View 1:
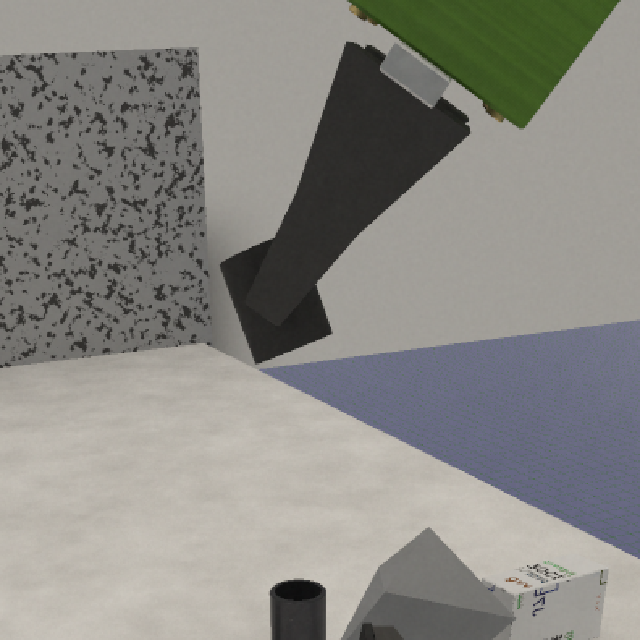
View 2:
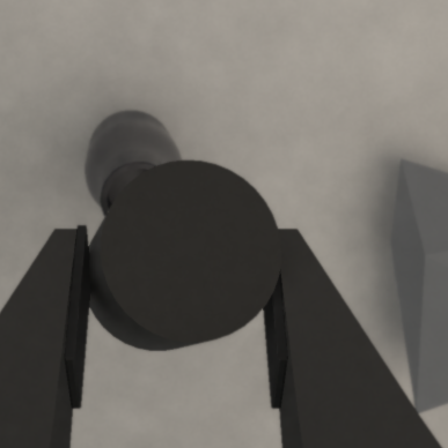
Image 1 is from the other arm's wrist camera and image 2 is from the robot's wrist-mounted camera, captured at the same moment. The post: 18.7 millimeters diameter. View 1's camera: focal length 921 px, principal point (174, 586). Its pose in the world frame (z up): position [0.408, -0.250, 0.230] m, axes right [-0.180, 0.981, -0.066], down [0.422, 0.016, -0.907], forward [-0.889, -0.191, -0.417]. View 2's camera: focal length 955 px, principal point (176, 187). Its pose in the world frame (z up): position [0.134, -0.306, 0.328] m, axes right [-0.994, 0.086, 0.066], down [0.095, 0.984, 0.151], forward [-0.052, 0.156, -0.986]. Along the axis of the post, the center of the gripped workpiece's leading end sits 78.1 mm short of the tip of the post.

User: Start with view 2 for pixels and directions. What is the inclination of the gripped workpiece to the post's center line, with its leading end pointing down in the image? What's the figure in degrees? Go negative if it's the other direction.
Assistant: +20

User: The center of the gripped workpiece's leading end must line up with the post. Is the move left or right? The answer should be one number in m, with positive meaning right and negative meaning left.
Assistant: -0.0008

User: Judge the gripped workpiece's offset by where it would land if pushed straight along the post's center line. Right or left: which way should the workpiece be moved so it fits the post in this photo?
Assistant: left

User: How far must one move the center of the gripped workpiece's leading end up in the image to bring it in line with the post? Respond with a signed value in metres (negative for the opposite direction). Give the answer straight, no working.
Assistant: -0.0005

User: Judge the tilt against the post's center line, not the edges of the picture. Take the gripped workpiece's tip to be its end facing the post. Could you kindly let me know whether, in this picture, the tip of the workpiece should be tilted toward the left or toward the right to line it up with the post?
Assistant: The tip should be tilted toward the right.

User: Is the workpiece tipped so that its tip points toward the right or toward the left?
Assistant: Its tip points toward the left.
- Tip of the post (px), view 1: (297, 590)
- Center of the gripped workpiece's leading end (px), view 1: (293, 349)
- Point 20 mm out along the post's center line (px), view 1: (297, 534)
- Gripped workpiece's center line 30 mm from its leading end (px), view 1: (258, 249)
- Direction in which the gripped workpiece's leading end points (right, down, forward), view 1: [0.37, 0.91, 0.20]
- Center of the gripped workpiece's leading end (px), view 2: (157, 275)
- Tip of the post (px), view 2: (139, 199)
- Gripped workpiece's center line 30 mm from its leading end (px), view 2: (192, 249)
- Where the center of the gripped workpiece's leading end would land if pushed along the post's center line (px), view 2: (142, 197)
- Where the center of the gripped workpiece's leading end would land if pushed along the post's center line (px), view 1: (296, 589)
